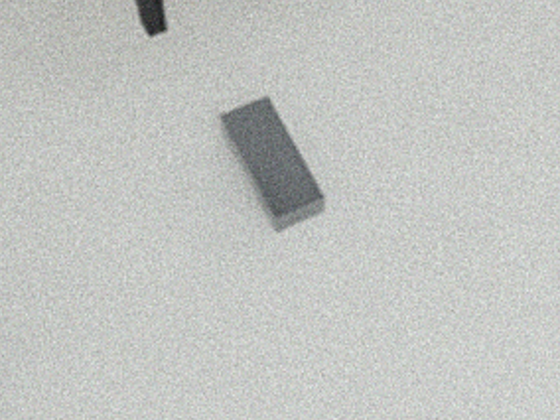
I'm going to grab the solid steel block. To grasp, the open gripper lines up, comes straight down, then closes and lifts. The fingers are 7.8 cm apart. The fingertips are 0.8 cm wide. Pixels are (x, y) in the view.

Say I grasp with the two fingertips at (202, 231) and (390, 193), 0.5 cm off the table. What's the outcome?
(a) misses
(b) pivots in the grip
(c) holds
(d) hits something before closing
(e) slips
c
